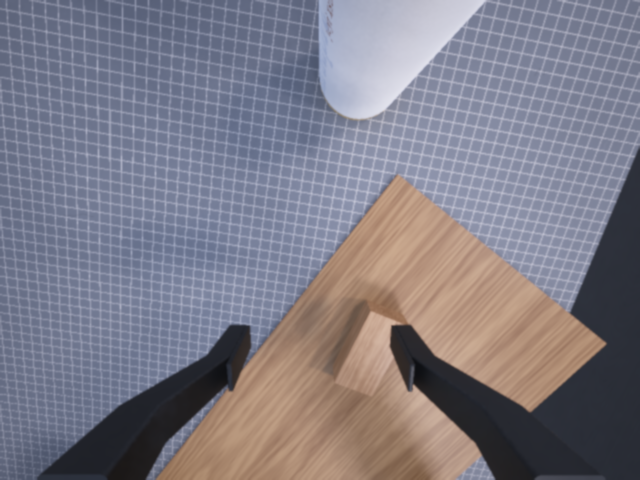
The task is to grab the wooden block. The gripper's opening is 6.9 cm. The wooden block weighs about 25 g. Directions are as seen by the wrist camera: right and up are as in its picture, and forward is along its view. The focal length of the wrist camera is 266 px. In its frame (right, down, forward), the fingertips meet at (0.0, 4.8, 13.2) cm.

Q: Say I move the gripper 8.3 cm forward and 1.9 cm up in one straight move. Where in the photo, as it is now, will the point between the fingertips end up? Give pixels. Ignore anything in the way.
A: (320, 275)

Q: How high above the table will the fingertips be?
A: -0.7 cm

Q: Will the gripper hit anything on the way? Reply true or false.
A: true

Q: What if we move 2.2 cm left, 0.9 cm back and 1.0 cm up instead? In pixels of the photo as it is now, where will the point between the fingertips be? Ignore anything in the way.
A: (271, 321)

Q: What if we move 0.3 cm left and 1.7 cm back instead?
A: (312, 349)

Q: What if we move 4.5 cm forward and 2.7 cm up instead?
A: (320, 271)

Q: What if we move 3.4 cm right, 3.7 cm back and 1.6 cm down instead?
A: (416, 417)

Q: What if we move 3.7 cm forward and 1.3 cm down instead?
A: (320, 335)

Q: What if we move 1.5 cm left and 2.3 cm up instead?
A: (290, 289)

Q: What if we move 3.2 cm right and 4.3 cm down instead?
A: (384, 422)
